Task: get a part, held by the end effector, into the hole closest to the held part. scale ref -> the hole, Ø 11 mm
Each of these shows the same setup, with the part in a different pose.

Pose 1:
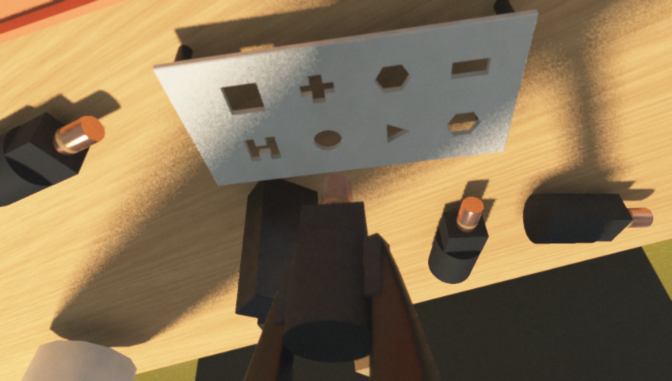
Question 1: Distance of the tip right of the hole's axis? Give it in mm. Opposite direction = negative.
2.7
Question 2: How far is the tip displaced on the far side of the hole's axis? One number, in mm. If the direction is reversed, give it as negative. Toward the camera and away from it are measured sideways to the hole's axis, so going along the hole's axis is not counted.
2.3
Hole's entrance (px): (328, 141)
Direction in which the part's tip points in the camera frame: [0.03, -0.72, 0.69]

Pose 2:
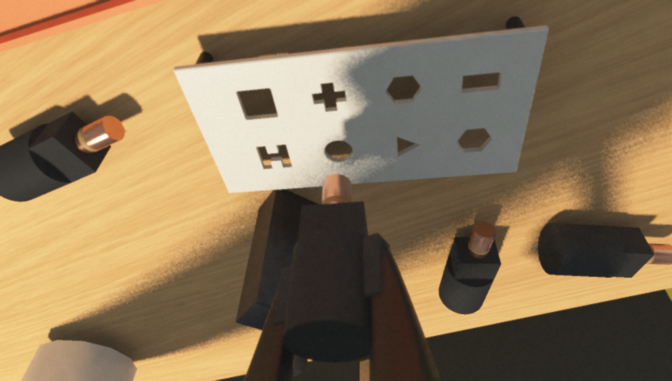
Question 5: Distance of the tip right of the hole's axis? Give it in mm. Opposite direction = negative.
0.0
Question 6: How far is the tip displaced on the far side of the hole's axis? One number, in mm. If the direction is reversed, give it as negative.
0.0
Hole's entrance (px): (338, 151)
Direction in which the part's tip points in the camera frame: [0.03, -0.72, 0.69]

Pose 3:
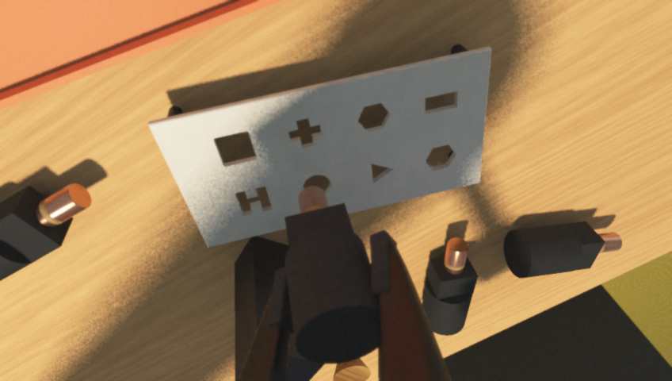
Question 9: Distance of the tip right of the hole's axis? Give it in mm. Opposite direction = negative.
-2.9
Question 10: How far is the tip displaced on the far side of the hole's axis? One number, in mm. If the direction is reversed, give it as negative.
-5.1
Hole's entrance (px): (317, 186)
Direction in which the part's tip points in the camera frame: [-0.18, -0.61, 0.77]

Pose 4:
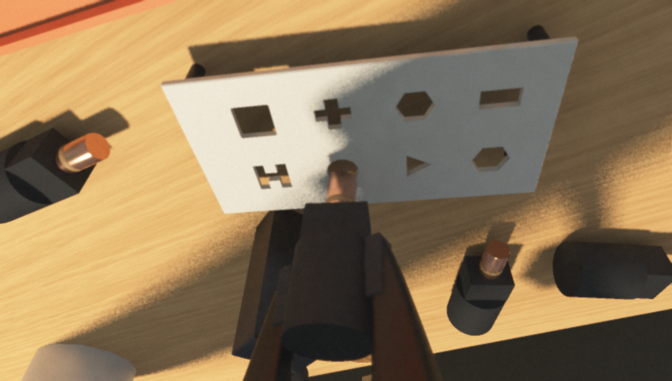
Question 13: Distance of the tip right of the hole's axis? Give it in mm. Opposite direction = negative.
0.1
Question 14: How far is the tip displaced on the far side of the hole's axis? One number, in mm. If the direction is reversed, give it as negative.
2.5
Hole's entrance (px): (342, 171)
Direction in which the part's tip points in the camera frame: [0.08, -0.75, 0.66]

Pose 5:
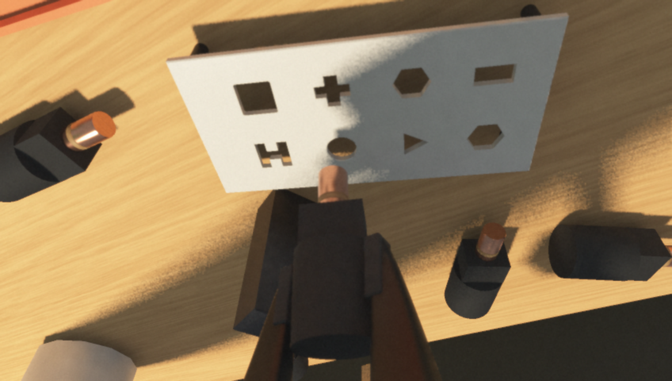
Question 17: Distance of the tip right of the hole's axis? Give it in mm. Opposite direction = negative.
-2.8
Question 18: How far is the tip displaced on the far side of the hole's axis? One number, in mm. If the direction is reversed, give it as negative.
1.6
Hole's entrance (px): (341, 149)
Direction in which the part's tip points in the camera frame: [-0.03, -0.82, 0.57]

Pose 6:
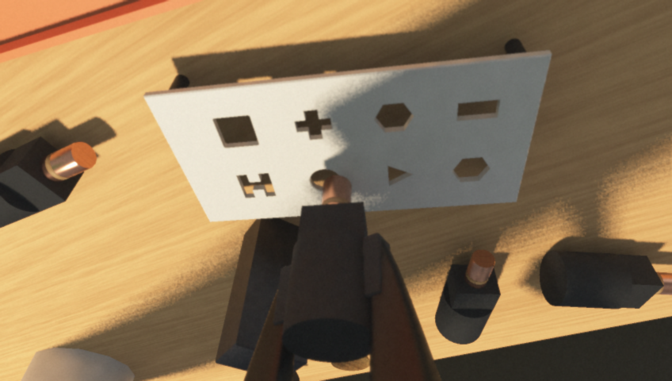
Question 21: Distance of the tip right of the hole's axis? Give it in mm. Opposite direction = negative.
4.4
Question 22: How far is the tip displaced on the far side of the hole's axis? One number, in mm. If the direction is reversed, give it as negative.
1.0
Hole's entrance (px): (325, 180)
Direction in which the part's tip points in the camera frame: [0.04, -0.71, 0.71]

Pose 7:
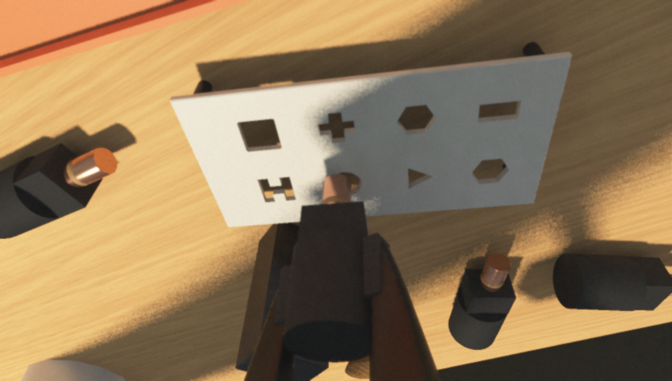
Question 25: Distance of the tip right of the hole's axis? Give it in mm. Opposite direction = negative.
-3.0
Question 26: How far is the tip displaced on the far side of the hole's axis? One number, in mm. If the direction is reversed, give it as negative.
-1.3
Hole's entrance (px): (345, 184)
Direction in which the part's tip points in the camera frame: [0.03, -0.72, 0.69]

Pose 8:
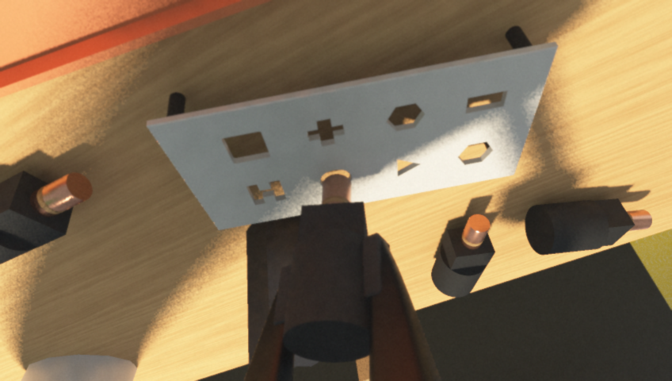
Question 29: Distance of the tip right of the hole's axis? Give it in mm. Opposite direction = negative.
0.2
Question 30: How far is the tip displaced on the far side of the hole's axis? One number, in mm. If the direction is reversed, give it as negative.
-0.2
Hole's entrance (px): (335, 180)
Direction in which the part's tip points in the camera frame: [0.03, -0.72, 0.69]
